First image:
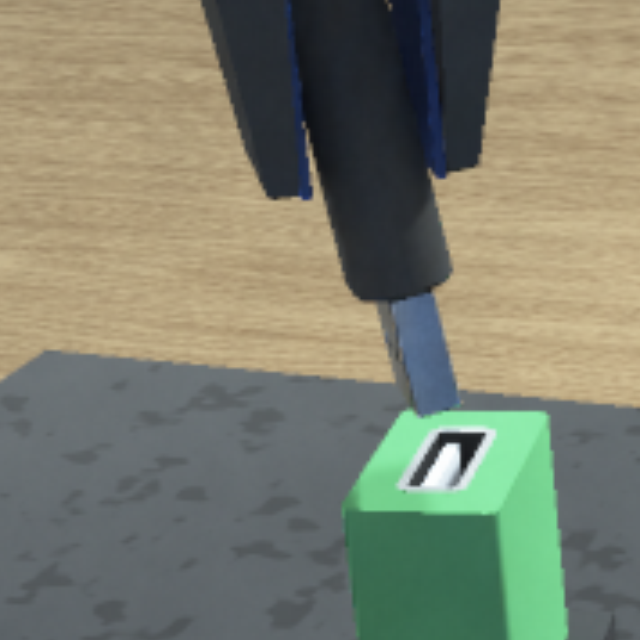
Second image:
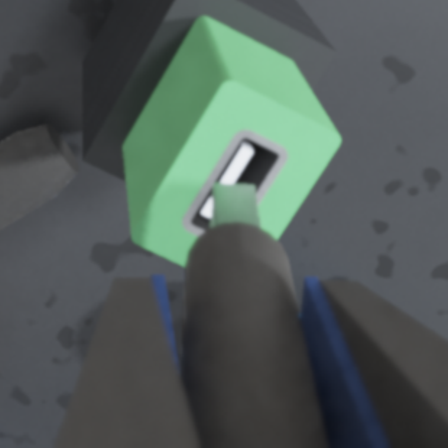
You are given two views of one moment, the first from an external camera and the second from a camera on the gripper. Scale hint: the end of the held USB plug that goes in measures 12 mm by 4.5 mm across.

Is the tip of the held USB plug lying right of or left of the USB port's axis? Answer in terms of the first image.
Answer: Left

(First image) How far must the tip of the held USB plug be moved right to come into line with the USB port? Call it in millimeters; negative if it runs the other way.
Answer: 1

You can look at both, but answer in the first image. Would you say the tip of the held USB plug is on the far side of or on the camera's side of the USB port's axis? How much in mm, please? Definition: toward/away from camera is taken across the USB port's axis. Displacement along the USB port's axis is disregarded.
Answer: 2 mm to the camera's side

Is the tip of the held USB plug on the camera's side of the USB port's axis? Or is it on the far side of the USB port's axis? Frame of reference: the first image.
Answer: Camera's side

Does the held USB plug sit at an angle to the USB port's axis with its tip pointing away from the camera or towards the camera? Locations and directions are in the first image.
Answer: Towards

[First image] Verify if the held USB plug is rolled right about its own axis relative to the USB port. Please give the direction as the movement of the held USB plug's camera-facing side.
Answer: Yes

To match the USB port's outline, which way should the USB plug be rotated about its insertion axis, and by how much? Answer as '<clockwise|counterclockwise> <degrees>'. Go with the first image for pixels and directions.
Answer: clockwise 27
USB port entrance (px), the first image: [447, 459]
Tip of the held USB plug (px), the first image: [428, 395]
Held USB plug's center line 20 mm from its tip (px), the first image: [380, 200]
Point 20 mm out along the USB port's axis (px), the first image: [427, 269]
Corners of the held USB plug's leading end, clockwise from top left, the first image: [395, 384], [439, 371], [463, 407], [417, 420]
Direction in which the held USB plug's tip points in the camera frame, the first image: [0.23, 0.95, 0.22]
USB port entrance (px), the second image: [234, 189]
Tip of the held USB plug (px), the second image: [230, 235]
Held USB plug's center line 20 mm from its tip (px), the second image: [238, 331]
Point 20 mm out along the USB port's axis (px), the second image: [266, 286]
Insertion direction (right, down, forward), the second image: [0.00, -0.29, 0.96]
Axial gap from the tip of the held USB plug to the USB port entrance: 8 mm
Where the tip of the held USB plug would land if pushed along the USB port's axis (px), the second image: [220, 201]
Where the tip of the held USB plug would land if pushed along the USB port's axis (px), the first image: [436, 468]

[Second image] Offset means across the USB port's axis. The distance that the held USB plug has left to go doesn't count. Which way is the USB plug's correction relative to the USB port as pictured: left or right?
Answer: Right

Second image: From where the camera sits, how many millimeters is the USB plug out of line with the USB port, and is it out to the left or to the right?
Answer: 2 mm, to the left
